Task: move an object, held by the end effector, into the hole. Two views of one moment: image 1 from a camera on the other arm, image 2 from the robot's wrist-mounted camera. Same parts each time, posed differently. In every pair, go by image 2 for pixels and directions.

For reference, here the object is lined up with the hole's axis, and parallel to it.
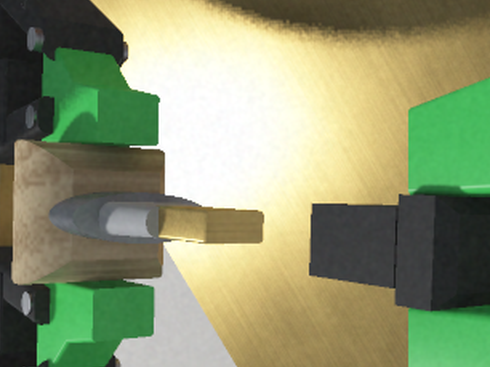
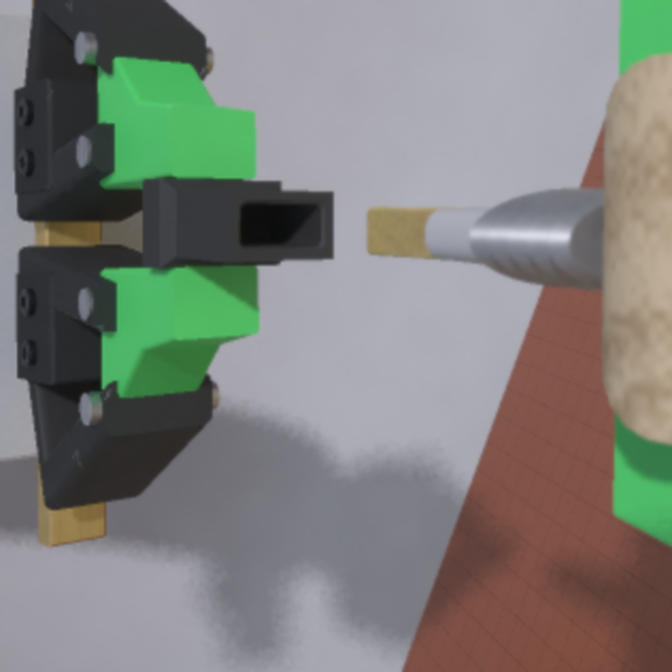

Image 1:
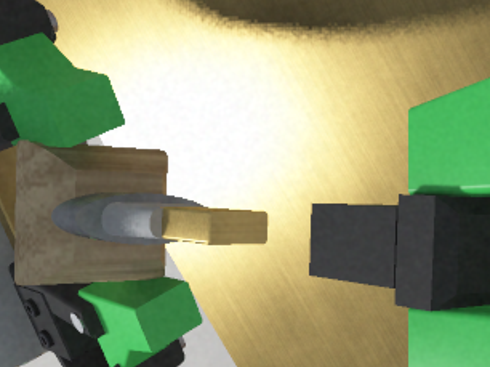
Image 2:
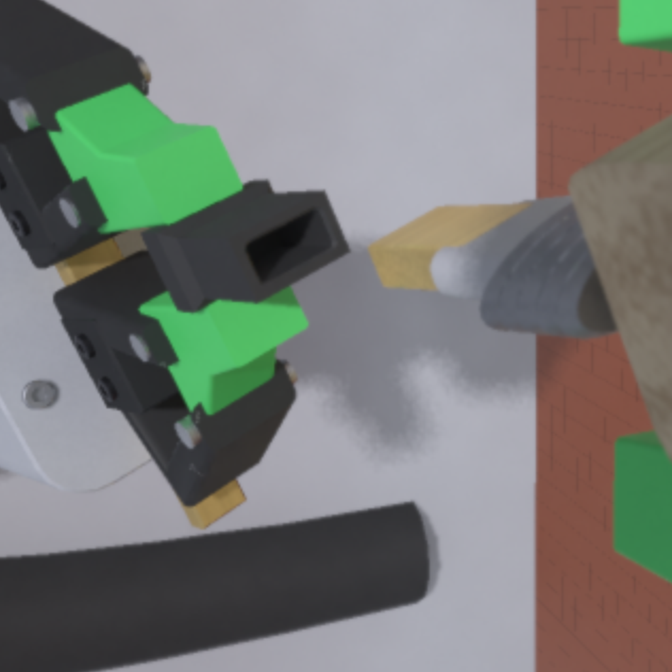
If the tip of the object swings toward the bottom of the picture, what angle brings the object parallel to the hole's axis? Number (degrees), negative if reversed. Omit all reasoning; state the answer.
0

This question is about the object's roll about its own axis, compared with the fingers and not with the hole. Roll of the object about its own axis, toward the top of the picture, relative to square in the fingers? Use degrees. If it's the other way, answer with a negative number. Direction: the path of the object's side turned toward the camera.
-25

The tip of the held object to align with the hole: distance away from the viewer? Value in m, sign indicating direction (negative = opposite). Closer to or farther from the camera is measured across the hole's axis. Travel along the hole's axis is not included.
-0.0001
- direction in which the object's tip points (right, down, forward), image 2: [-0.68, 0.01, 0.73]
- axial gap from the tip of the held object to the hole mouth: 0.0264 m

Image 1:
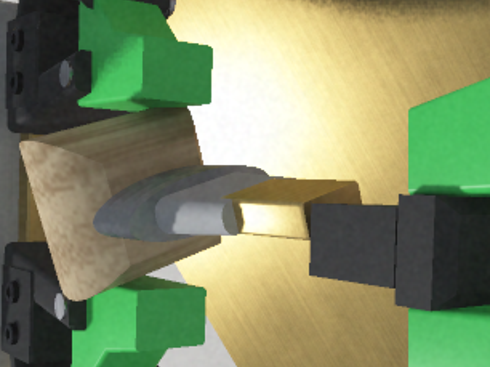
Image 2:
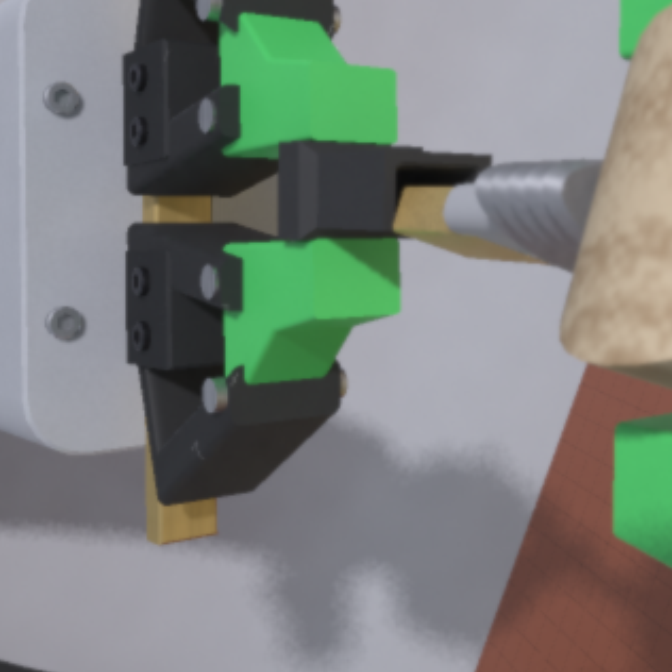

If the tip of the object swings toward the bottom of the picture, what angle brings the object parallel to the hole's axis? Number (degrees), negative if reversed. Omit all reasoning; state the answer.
0

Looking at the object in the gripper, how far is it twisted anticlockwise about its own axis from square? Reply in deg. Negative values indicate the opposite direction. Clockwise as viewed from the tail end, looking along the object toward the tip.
-18

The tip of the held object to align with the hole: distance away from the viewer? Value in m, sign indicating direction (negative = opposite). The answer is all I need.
0.0017
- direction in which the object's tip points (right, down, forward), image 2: [-0.62, -0.02, 0.79]
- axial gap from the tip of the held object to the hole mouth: 0.0021 m

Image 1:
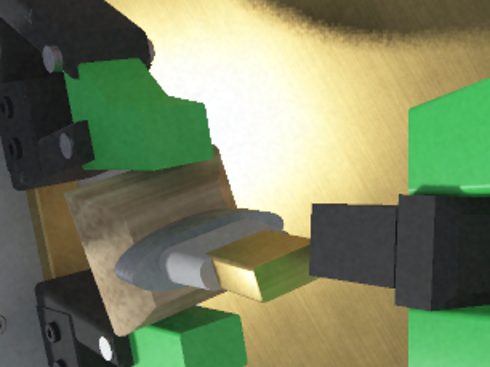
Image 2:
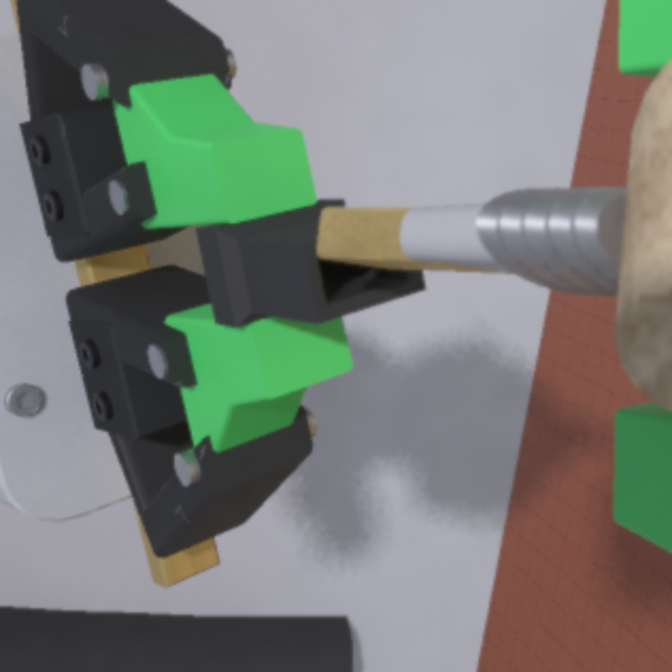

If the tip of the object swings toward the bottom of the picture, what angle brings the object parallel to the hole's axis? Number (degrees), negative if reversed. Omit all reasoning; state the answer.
-2

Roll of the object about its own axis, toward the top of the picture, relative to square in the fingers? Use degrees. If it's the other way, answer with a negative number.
9

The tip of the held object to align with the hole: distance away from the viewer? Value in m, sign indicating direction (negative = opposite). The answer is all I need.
0.0059
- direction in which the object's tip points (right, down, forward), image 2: [-0.81, 0.00, 0.58]
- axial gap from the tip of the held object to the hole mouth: 0.0067 m
